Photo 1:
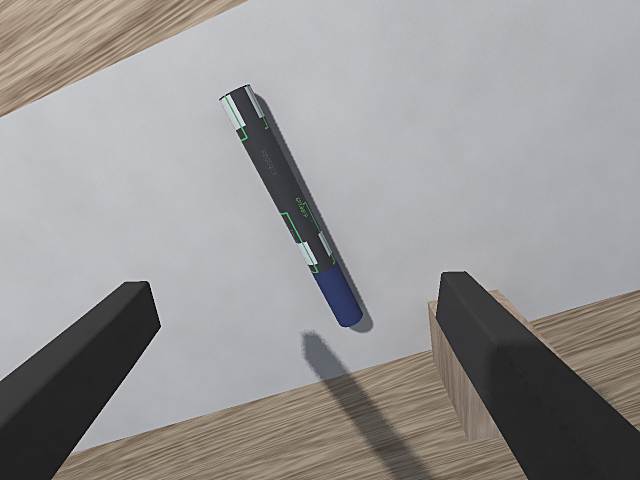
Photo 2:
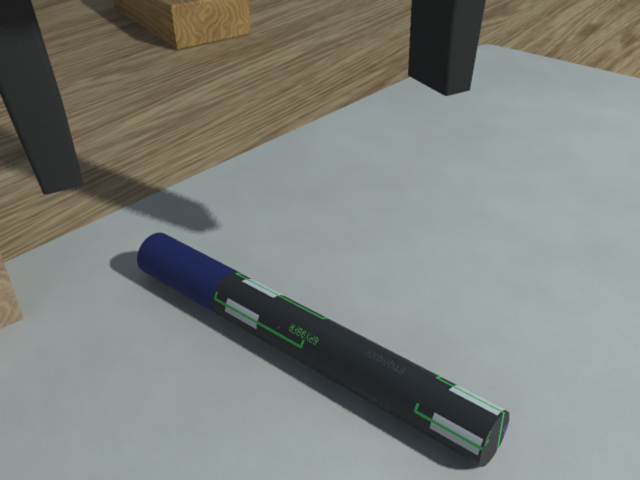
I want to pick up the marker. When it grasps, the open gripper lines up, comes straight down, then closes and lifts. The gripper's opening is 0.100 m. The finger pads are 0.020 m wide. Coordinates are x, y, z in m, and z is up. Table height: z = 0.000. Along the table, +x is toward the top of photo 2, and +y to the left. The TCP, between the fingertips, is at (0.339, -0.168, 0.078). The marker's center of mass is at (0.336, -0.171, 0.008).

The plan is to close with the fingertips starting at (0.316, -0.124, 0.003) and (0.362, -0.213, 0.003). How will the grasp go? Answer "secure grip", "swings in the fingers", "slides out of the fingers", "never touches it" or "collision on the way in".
secure grip
